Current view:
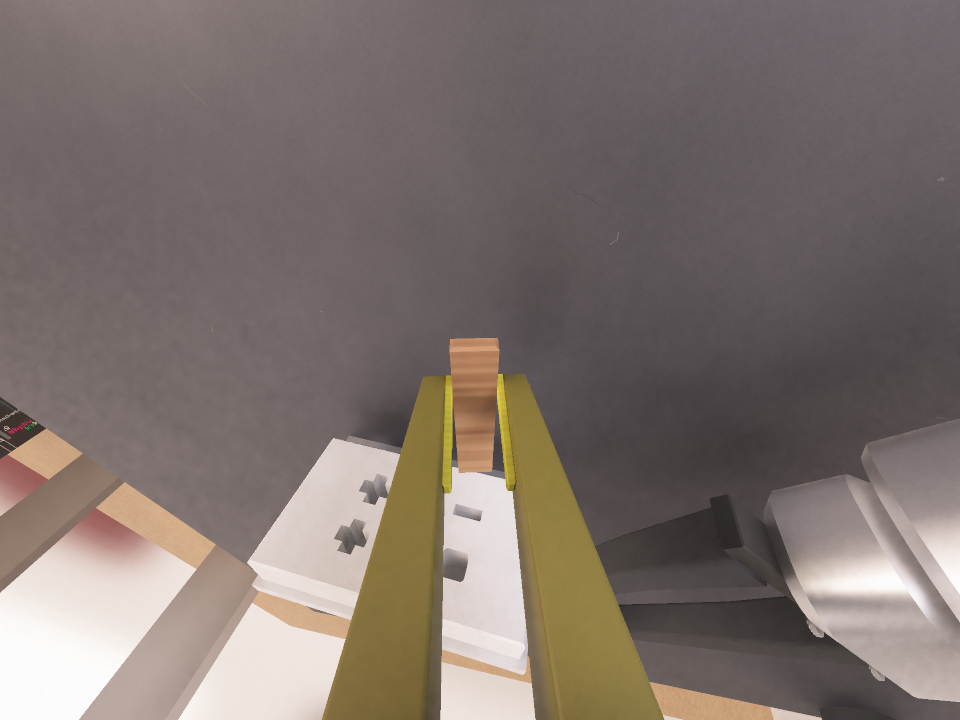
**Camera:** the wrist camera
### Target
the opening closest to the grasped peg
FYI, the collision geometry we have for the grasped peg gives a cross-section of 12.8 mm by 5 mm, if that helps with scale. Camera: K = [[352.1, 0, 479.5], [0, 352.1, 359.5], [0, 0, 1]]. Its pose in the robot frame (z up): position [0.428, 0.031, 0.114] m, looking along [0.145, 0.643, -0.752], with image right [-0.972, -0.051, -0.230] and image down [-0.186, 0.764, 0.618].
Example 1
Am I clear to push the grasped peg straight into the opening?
Not yet. Swing the grasped peg's rear end 2 degrees right and 5 degrees away from the camera, pivoting on its tip. Turn it 16 degrees clockwise, as seen from its rear end. Shift the grasped peg 1.8 mm left. Then push it straight in.

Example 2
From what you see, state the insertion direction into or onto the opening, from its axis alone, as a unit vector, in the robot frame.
[0.00, 1.00, 0.00]

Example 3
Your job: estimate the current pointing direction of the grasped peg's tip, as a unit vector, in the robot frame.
[-0.02, 1.00, -0.09]

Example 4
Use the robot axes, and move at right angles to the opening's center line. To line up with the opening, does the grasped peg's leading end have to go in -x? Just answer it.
No

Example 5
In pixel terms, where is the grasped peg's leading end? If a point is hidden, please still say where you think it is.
(475, 467)

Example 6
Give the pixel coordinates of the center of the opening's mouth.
(467, 512)

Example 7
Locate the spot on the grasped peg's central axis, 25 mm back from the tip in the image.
(474, 430)

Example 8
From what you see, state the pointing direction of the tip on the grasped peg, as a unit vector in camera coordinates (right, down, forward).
[-0.01, 0.71, 0.70]

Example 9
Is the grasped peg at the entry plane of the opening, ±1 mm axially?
No

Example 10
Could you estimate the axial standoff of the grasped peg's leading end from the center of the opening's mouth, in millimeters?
36.3 mm

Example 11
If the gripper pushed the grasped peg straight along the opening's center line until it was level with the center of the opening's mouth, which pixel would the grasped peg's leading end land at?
(471, 512)

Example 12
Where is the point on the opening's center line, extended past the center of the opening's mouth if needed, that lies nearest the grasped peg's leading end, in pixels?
(470, 467)
